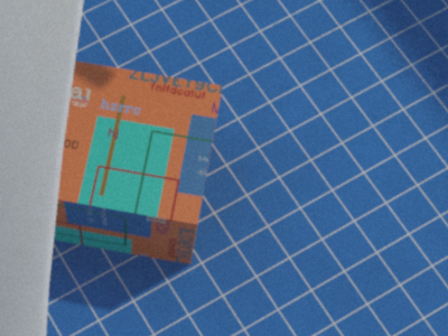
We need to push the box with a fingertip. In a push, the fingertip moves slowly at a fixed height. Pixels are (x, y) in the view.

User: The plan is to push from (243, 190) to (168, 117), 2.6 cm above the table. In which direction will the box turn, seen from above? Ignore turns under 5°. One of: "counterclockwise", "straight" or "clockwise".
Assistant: counterclockwise
